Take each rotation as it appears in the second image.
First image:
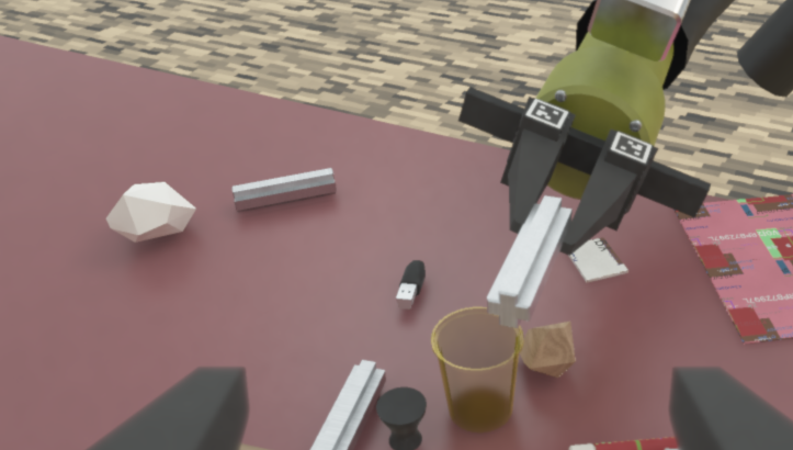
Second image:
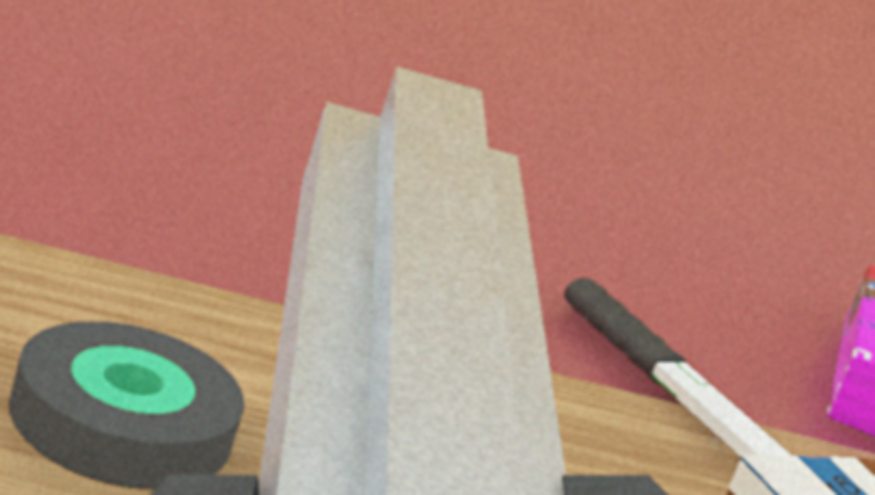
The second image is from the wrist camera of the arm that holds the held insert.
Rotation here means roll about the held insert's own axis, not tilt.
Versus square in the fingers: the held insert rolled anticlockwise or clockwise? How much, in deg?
Clockwise, 17°
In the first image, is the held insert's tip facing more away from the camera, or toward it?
Toward
